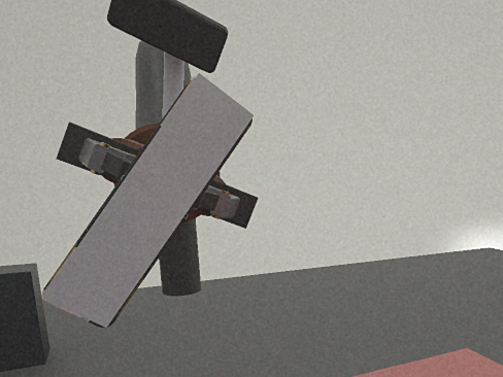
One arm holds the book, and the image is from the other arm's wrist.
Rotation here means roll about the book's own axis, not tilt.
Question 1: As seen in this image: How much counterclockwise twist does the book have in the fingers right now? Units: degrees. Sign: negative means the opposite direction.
-13

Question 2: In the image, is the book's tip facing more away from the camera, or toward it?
toward

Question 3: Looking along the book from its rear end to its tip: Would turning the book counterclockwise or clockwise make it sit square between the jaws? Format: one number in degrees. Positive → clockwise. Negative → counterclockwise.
13

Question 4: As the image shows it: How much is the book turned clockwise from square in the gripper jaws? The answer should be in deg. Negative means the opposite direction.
13

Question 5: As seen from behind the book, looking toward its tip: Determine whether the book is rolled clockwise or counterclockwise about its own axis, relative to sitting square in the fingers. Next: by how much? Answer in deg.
counterclockwise, 13 deg
